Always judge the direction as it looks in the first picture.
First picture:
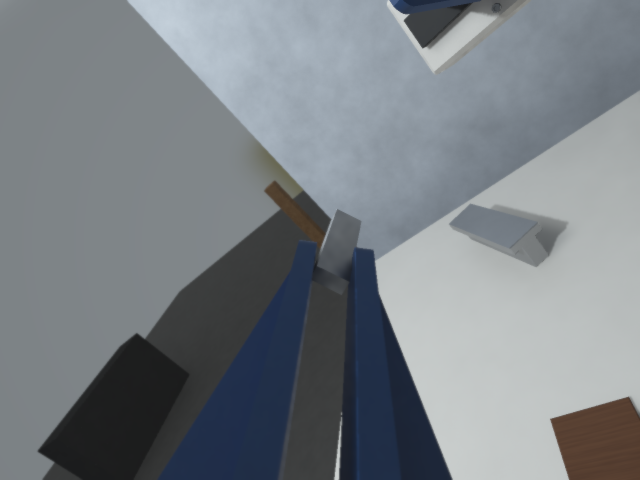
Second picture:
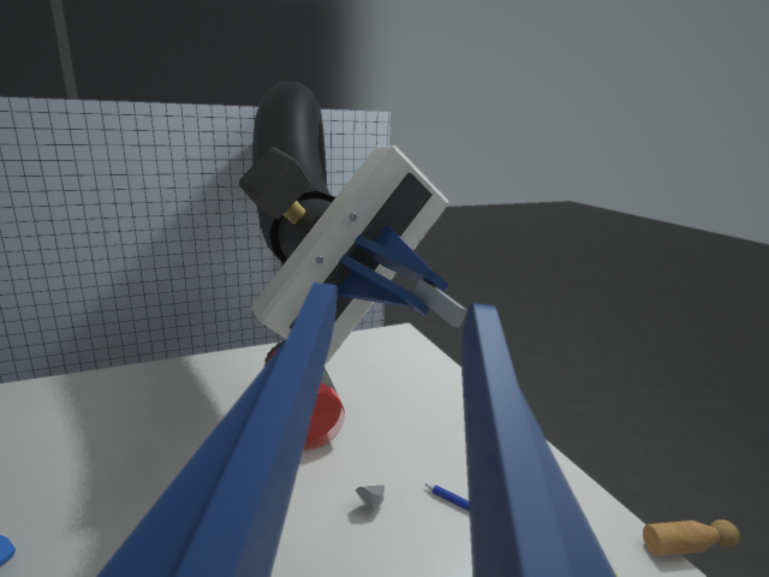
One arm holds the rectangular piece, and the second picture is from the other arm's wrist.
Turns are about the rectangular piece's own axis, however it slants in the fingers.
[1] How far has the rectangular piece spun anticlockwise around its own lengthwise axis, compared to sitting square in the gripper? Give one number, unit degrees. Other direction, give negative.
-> -19
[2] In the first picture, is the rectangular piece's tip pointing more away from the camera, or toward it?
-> away
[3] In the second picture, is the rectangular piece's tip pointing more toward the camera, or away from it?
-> toward
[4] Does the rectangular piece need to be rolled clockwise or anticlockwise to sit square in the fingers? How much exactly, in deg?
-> 19° anticlockwise
